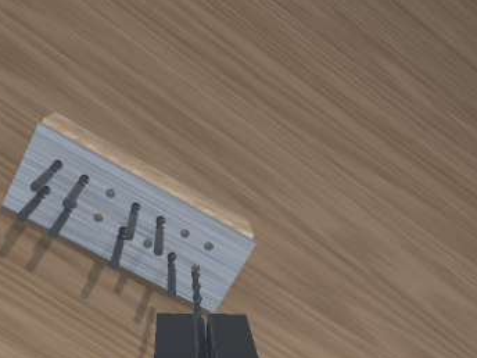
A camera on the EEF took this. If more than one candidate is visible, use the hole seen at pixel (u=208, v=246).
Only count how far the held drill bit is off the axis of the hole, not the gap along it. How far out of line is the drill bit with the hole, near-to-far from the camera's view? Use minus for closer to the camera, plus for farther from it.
-3.1 mm
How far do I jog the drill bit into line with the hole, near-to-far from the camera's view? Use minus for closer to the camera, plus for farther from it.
+3.1 mm
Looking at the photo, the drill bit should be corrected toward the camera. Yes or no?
No
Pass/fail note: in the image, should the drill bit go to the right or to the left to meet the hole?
To the right
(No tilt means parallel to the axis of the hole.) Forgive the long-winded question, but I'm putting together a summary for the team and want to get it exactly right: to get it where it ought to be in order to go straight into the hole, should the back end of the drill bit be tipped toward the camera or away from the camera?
Toward
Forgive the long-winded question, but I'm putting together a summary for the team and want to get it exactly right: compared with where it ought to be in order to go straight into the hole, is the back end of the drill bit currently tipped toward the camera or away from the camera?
Away
